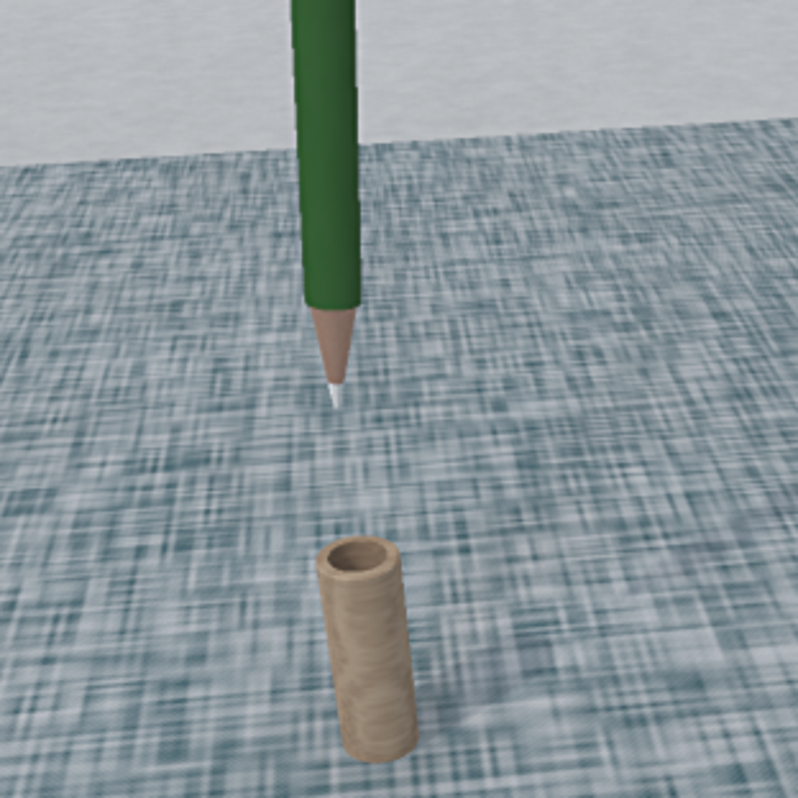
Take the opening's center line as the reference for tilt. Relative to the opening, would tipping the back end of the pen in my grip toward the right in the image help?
No
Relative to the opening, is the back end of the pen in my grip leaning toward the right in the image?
Yes
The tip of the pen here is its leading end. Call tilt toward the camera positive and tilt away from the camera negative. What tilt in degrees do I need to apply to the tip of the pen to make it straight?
-2°
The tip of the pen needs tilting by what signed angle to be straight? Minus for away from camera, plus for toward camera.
-2°
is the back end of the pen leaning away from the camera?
yes
